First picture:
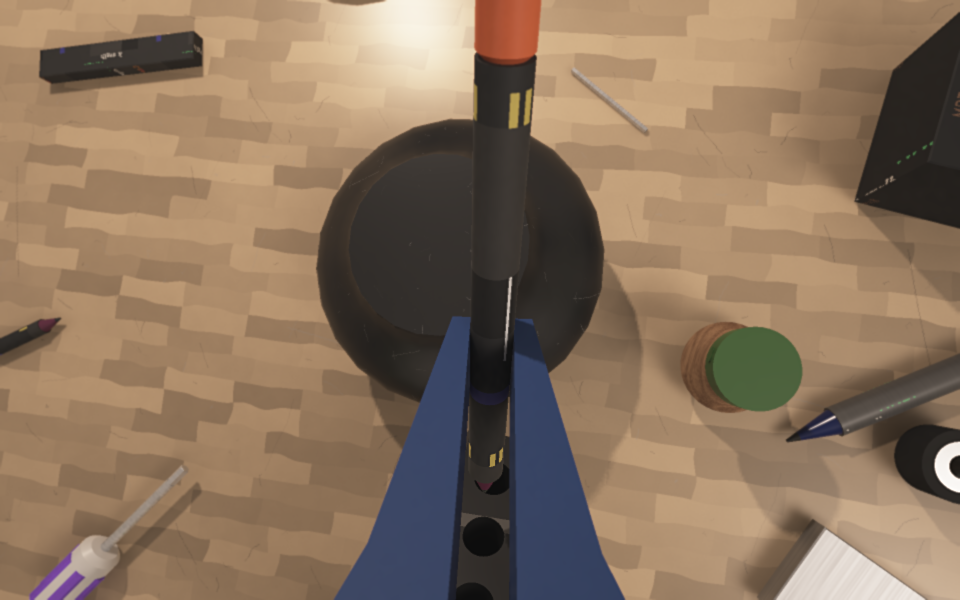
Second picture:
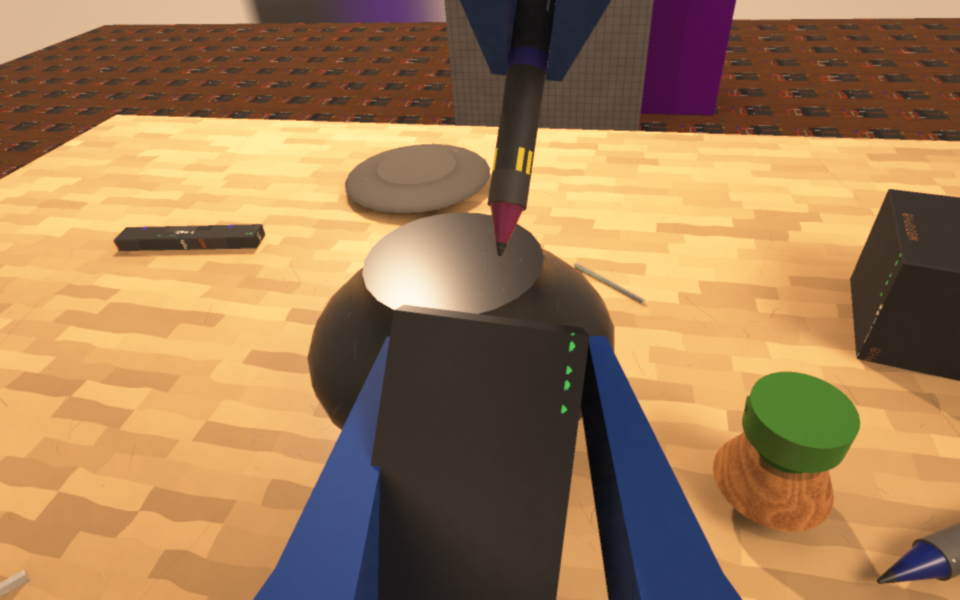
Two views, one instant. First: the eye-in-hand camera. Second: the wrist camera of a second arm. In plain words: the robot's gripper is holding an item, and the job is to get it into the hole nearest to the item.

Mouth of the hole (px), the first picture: (483, 536)
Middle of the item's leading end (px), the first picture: (484, 491)
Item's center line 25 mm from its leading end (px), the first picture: (487, 431)
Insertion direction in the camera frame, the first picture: [-0.01, 0.76, 0.65]
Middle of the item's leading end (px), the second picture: (499, 255)
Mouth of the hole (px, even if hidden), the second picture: (490, 322)
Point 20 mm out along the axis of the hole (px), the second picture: (503, 224)
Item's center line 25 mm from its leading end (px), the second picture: (516, 139)
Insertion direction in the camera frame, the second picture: [-0.14, 0.99, -0.07]
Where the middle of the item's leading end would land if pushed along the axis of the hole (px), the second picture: (490, 323)
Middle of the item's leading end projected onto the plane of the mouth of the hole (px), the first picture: (483, 520)
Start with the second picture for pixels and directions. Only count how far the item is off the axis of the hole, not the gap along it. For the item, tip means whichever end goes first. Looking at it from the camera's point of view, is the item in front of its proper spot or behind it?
behind
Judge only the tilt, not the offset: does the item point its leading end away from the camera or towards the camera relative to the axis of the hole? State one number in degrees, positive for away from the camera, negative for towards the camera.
0.4
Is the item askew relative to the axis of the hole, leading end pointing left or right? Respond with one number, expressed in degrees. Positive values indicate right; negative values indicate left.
-0.4
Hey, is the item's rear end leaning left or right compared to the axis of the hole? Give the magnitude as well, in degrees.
0.4° right
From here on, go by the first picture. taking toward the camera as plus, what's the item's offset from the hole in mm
-4.5 mm
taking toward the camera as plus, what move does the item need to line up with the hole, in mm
+4.5 mm
